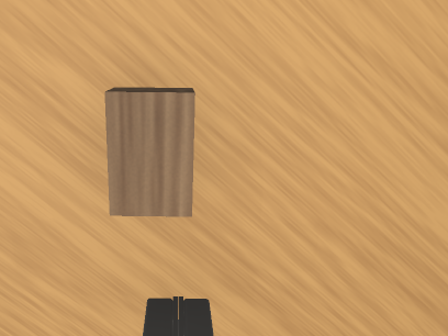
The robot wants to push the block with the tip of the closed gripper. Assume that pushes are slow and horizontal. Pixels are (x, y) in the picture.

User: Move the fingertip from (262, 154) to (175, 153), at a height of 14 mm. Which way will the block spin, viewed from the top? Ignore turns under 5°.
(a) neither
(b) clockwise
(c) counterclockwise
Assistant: a
